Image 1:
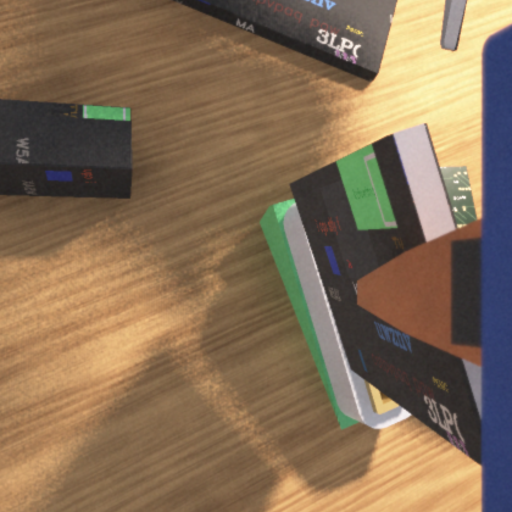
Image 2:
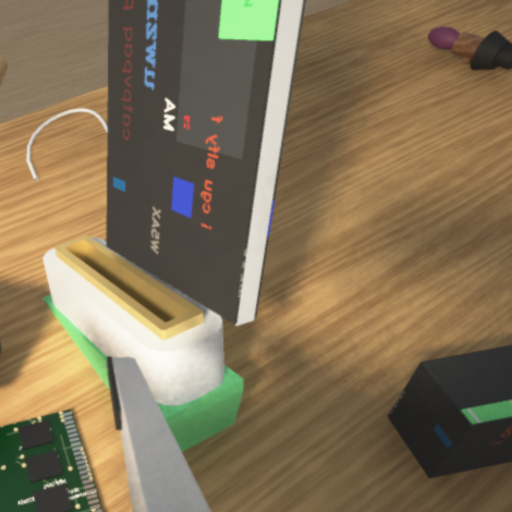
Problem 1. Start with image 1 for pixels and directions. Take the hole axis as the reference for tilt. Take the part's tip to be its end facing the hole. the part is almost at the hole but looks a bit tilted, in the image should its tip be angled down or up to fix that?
its tip should be angled down.

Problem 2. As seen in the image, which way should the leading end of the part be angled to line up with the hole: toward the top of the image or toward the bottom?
bottom

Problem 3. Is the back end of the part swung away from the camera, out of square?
No

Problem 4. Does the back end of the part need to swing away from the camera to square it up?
Yes

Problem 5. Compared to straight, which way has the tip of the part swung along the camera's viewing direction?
Away from the camera

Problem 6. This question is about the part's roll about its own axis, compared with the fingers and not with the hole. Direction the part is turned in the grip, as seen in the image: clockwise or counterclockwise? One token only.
counterclockwise

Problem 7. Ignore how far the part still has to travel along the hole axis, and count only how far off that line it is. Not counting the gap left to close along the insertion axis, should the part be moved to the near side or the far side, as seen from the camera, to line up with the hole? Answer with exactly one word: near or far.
far

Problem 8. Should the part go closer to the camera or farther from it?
Farther

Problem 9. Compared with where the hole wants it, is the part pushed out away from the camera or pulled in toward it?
Pulled in

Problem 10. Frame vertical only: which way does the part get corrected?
Toward the bottom

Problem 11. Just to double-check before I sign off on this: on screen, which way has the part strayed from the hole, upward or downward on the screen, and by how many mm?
Upward, 14 mm

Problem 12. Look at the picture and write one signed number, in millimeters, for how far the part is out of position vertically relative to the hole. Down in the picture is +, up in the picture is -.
-14 mm

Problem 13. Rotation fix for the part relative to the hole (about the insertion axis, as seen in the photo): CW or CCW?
CW
